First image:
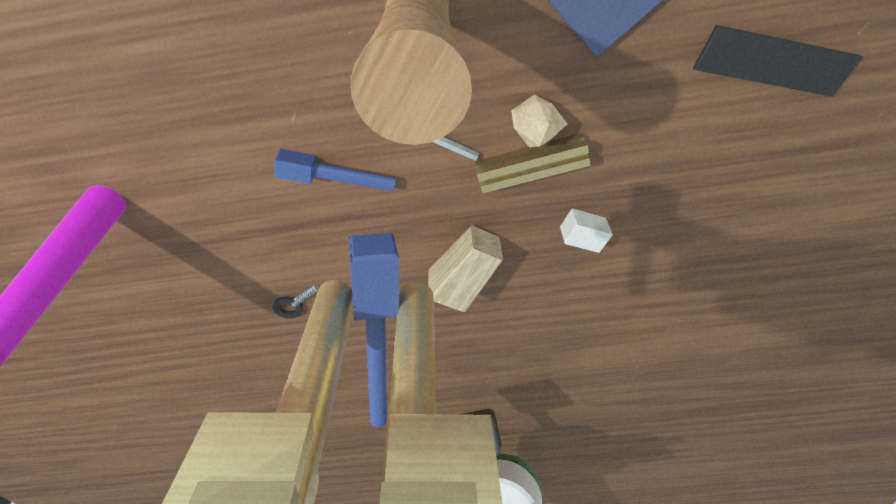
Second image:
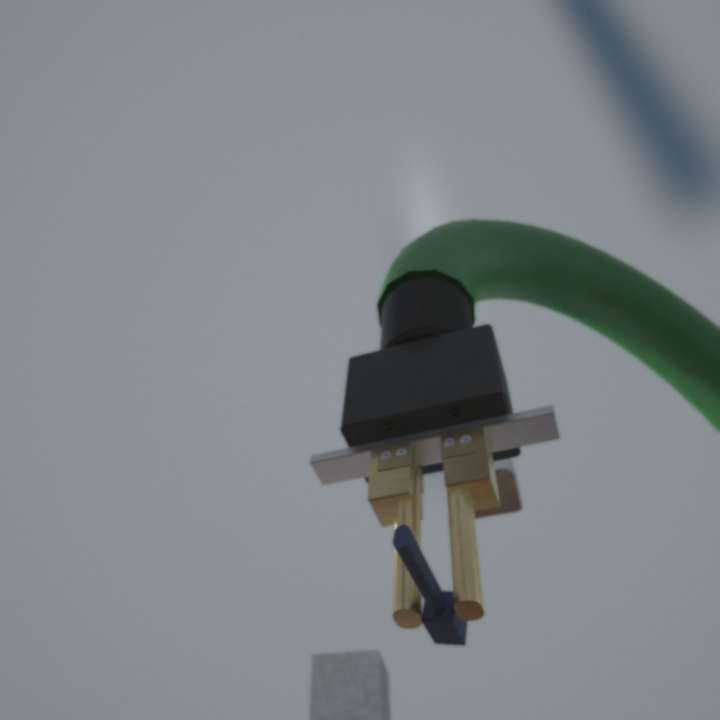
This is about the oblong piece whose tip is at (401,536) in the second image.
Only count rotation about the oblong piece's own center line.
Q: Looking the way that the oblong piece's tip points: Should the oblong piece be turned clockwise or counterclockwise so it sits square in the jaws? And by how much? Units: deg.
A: clockwise, 10.1°
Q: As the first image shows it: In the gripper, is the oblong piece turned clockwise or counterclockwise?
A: counterclockwise
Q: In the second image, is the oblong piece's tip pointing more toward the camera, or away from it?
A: toward
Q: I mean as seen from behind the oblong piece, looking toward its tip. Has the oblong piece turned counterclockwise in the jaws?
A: yes
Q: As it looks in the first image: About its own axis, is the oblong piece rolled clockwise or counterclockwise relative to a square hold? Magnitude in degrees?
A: counterclockwise, 10.1°
